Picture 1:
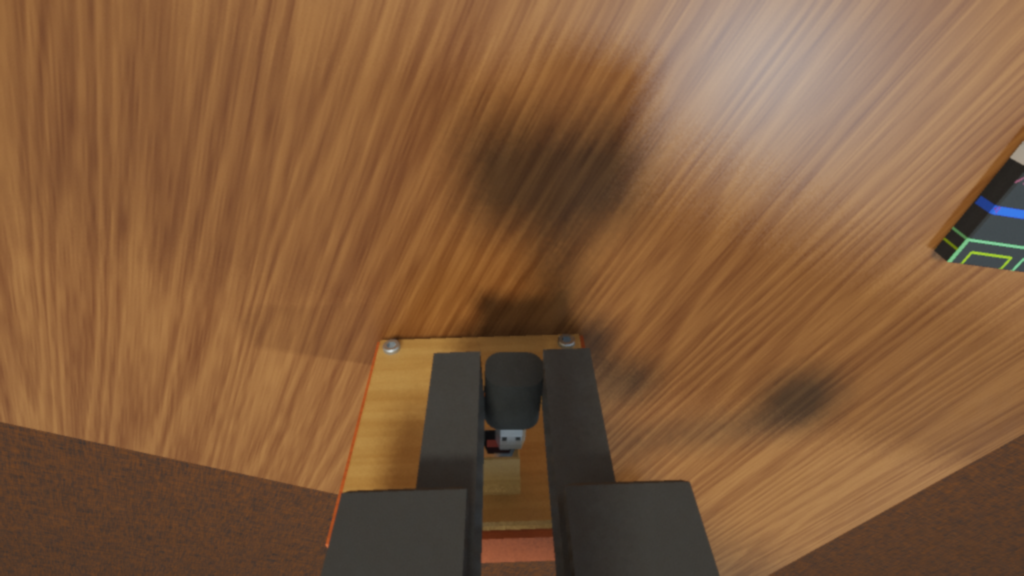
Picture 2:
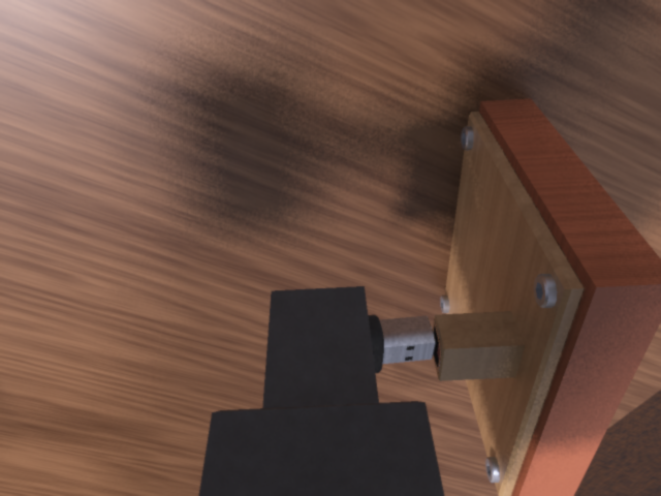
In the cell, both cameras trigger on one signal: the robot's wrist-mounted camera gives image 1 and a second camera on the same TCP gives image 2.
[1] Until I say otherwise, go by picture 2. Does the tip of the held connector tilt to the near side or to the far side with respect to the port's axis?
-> far side
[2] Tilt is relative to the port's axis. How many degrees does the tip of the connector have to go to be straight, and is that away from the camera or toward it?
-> 6.3°, toward the camera
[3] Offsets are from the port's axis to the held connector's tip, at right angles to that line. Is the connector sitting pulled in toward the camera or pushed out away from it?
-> Pulled in toward the camera, 2.4 mm.
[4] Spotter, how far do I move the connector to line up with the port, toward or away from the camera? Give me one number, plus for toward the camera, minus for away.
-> -2.4 mm
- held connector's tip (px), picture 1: [510, 437]
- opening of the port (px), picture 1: [498, 441]
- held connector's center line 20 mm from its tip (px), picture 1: [512, 395]
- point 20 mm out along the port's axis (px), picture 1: [495, 393]
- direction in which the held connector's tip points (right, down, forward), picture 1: [-0.03, 0.71, 0.70]
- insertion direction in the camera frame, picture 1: [0.02, 0.78, 0.63]
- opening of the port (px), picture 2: [436, 347]
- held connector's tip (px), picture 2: [429, 338]
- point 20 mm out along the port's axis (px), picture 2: [351, 352]
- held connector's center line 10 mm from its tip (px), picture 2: [387, 342]
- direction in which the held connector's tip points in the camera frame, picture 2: [0.99, -0.08, 0.10]
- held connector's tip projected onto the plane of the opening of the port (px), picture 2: [437, 338]
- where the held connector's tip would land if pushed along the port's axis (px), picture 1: [510, 441]
